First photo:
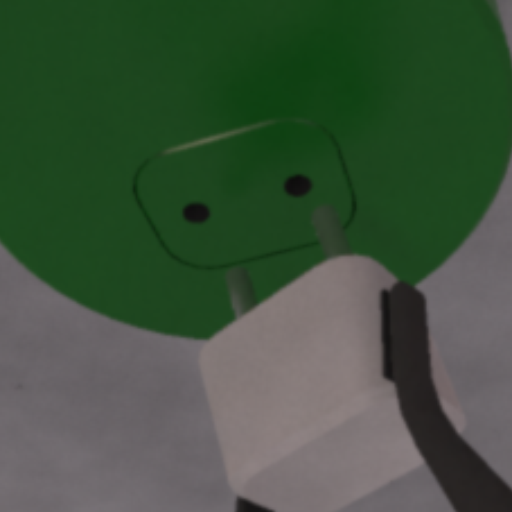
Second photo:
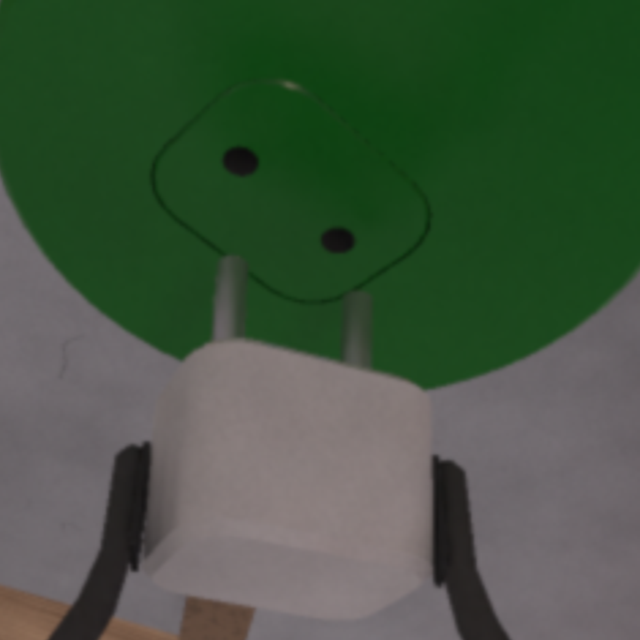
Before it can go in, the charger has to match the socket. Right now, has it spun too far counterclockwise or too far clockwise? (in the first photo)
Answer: counterclockwise

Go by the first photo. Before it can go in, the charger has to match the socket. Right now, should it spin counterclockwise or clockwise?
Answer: clockwise

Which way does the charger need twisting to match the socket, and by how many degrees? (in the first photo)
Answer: Clockwise, 19°

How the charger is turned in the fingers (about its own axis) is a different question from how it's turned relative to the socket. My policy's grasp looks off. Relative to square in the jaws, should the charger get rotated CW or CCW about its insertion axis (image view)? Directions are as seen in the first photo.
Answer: CCW

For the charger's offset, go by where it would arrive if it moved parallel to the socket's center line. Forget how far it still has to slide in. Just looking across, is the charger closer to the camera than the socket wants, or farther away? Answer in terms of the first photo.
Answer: farther away

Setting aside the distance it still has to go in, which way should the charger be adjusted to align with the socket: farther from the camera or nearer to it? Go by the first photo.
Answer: Nearer

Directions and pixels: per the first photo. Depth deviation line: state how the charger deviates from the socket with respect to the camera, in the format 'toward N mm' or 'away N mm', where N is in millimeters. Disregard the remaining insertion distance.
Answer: away 1.0 mm

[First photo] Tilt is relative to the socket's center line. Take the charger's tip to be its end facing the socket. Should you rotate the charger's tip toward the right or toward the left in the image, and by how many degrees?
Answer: Toward the right, 12°

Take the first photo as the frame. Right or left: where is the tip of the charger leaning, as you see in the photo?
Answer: left

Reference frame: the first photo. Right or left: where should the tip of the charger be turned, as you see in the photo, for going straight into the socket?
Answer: right

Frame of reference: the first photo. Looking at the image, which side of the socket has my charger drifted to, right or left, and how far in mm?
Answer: Right, 5.3 mm

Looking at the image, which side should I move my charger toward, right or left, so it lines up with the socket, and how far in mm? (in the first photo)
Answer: Left, 5.3 mm

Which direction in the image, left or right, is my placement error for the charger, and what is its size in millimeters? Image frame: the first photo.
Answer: Right, 5.3 mm

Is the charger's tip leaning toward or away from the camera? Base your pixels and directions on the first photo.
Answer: It's leaning toward the camera.
